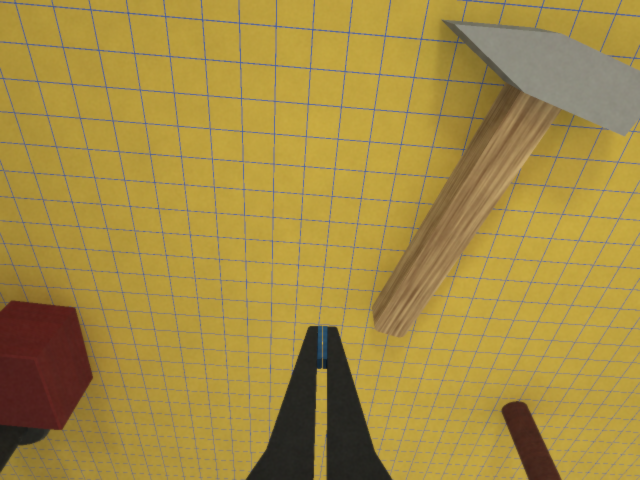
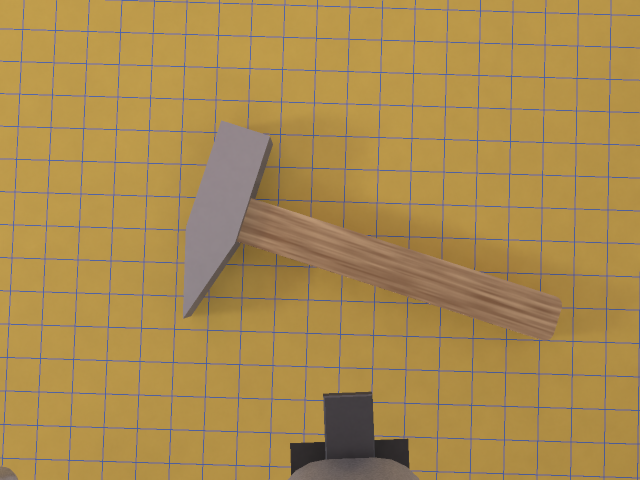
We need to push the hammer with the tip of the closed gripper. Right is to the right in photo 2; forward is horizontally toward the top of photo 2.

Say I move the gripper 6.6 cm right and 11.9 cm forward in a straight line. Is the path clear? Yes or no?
Yes
